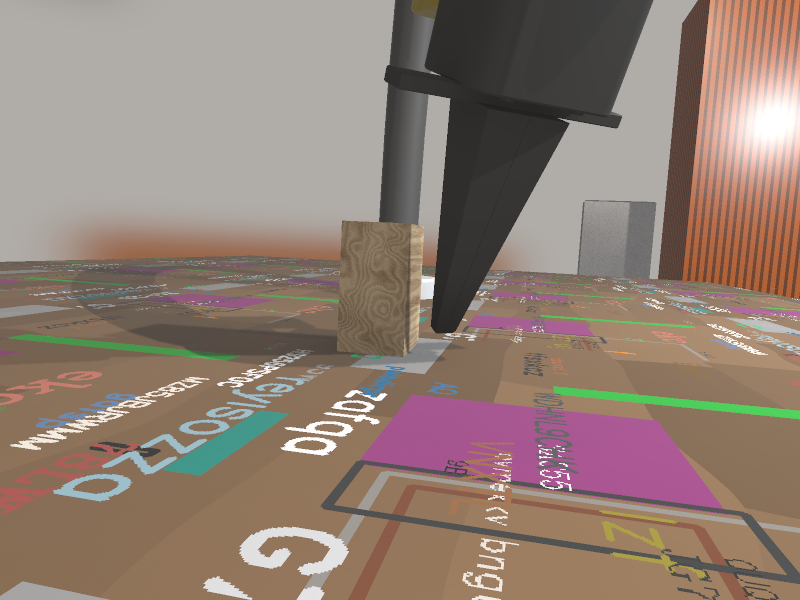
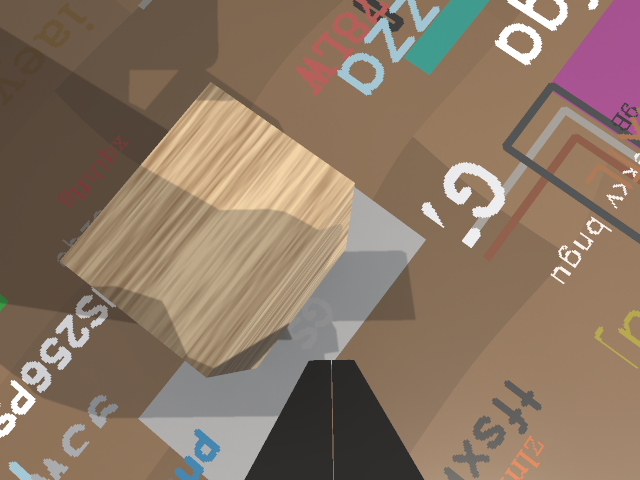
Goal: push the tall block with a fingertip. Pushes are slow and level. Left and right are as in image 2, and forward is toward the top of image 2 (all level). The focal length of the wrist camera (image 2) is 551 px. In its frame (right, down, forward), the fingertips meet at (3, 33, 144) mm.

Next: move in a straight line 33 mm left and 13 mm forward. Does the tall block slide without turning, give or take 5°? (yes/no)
no

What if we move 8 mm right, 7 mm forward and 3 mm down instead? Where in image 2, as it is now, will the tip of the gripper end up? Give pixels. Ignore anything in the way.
(359, 340)

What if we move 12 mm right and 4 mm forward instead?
(377, 352)

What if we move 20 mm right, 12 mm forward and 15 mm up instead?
(415, 316)
